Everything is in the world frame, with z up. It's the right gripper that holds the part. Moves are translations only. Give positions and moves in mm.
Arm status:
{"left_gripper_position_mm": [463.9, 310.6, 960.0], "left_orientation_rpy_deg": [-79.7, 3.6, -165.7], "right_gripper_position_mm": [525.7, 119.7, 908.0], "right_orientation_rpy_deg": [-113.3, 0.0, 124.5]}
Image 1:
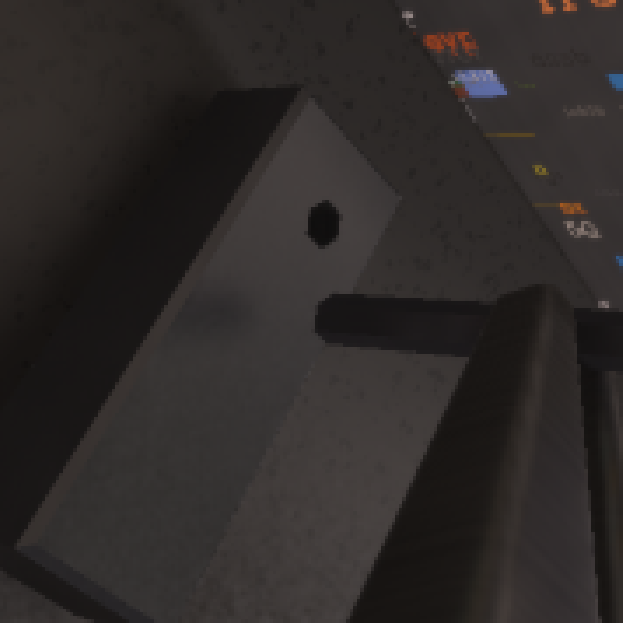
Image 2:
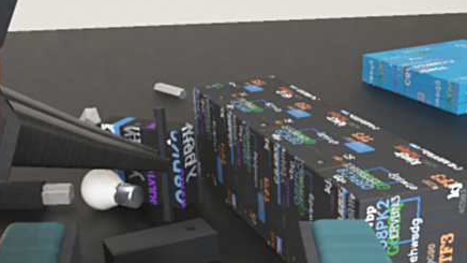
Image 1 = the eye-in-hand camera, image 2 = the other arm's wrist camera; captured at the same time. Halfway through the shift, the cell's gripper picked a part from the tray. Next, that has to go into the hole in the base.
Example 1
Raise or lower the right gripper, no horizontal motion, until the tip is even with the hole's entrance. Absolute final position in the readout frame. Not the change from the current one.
[525.7, 119.7, 901.4]

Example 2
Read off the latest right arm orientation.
[-113.3, 0.0, 124.5]
